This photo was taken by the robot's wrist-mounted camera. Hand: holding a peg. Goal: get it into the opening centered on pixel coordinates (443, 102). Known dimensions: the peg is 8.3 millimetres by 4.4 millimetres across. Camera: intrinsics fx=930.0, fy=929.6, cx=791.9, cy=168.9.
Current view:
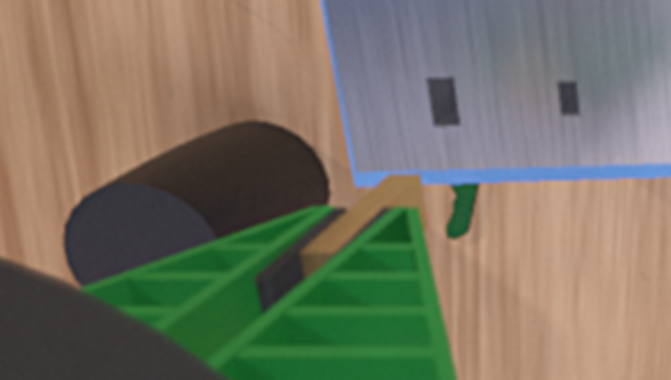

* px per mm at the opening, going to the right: 5.8
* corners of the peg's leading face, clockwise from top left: (389, 173), (420, 173), (428, 227), (398, 227)

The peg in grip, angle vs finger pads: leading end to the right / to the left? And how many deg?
Unclear from this view: probably between 11 degrees left and 25 degrees right. I'd look again from closer, or from another side.
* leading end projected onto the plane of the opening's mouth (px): (475, 140)
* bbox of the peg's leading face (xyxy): [389, 173, 428, 227]
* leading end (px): (409, 200)

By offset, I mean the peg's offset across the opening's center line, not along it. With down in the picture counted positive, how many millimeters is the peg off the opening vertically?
6.8 mm

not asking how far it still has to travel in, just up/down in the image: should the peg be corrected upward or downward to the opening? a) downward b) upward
b
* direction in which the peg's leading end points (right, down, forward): [0.00, -0.36, 0.93]
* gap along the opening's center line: 30.2 mm
